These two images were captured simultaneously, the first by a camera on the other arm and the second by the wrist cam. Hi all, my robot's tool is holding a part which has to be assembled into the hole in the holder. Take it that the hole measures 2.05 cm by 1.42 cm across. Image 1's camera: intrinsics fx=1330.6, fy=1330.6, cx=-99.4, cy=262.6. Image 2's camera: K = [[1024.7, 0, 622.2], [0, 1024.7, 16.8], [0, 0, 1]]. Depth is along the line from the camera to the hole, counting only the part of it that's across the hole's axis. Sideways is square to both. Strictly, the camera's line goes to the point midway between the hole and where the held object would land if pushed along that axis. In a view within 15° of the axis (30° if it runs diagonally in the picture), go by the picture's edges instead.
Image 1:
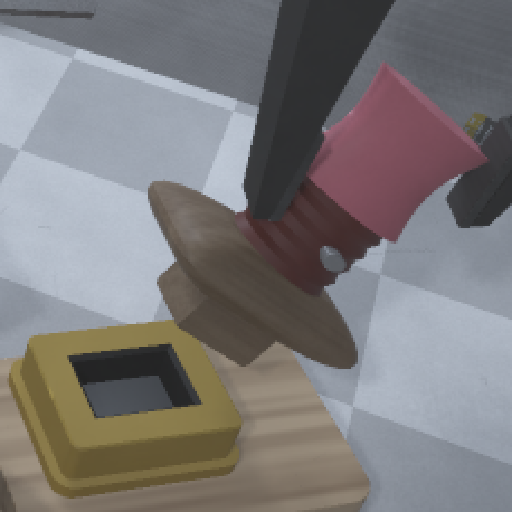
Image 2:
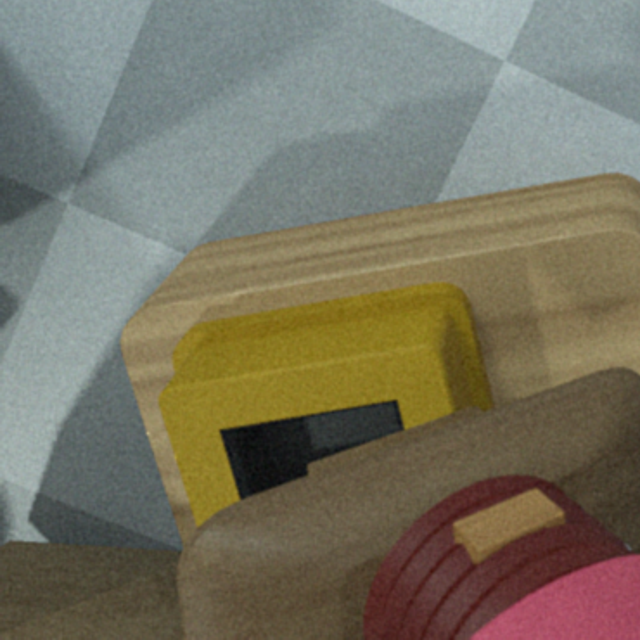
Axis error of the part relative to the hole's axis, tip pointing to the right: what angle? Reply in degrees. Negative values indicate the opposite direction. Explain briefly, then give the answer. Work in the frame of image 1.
Tip at (198, 325)
50 mm back along its center line: (400, 145)
If it were straight, that would be at (278, 122)
The difference has a component of 129.2 px to the right
At about 5.97 px/mm, that's 129.2 / 5.97 = 21.6 mm
Its tail end leans asin(21.6 / 50) = 26° that way, so its tip points to the left
=> -26

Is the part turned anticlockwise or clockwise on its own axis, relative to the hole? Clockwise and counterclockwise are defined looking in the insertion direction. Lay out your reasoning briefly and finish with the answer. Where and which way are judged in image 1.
Across its tip, its midline runs from (166, 304) to (230, 344)
Matched to the hole, that would run from (169, 309) to (227, 339)
So it's rolled about 9° clockwise
=> Clockwise

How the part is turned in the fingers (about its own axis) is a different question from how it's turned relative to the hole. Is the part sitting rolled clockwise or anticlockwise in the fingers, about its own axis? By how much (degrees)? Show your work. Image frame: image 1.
Across its tip, its midline runs from (166, 304) to (230, 344)
Square in the fingers, that would run from (165, 303) to (230, 346)
So it's rolled about 2° anticlockwise
=> Anticlockwise, 2 degrees

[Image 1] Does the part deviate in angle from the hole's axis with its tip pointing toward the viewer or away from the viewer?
Toward

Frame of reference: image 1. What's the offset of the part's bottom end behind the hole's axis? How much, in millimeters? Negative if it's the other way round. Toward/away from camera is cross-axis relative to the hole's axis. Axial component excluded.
10.0
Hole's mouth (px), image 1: (134, 379)
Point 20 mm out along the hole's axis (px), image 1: (159, 309)
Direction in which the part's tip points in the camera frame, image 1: [-0.63, 0.66, 0.40]
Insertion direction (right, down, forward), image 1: [-0.11, 0.71, 0.69]
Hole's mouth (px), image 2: (323, 470)
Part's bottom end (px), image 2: (398, 488)
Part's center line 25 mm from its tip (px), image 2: (500, 603)
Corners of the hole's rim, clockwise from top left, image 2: (228, 435), (391, 407), (416, 505), (257, 532)
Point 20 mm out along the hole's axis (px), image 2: (272, 594)
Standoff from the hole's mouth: 10.4 mm
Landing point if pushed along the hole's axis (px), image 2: (414, 432)
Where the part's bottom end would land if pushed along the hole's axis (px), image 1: (184, 360)
